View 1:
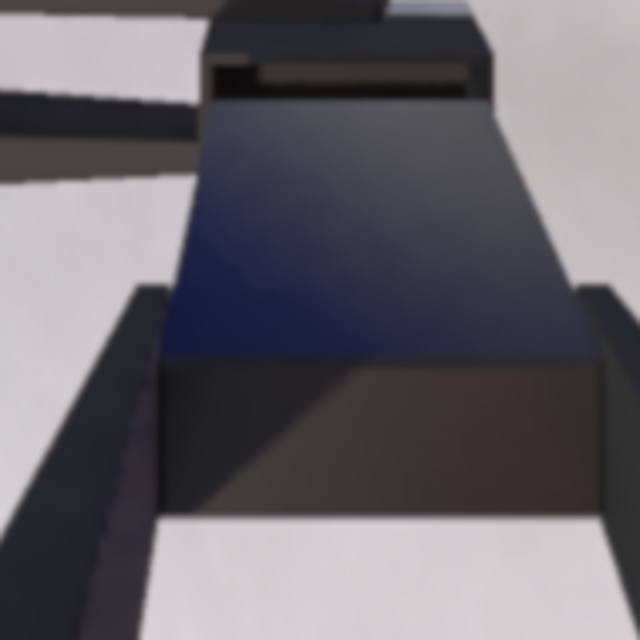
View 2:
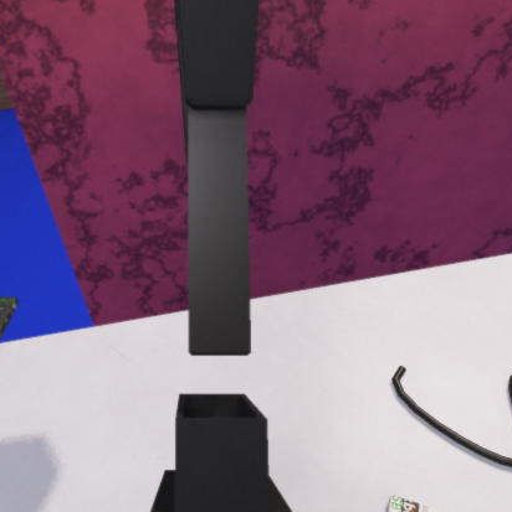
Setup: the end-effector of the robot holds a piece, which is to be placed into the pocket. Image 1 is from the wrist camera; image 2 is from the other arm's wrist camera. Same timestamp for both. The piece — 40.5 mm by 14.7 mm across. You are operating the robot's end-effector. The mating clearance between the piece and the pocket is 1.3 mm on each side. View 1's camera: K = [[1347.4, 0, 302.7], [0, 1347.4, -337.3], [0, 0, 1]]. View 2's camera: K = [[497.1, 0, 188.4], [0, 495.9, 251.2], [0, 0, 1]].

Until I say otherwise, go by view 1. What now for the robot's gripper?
It's lined up and straight, so push it straight in.
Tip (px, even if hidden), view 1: (350, 149)
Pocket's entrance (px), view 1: (347, 119)
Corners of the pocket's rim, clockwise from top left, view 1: (209, 64), (484, 63), (484, 174), (209, 174)
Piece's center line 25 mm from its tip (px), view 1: (357, 216)
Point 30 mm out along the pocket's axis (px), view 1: (354, 190)
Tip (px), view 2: (215, 352)
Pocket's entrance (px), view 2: (215, 404)
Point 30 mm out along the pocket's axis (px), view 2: (214, 293)
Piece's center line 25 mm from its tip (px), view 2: (214, 262)
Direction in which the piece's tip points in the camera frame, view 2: [0.00, 0.99, -0.16]
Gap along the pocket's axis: 13.8 mm
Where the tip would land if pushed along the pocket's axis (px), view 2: (215, 404)
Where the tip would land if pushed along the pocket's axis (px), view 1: (347, 119)
